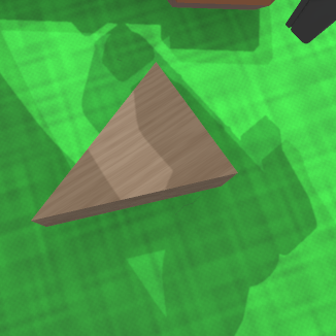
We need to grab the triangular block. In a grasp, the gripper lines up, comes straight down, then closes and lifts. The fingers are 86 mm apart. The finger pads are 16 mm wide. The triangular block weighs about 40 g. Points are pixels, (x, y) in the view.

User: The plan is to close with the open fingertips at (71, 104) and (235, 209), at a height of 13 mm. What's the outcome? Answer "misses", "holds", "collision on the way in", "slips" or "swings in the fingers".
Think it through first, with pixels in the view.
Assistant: Way in: clear.
The fingers overlap it by 17 mm from their tips.
Width at the pads: 48 mm
Once gripped, the pads press on it about 20° from head-on.
Weight: about 40 g
Center of mass: (141, 158), 8 mm horizontally from the middle of where it's gripped
The pads can hold that.
Answer: holds
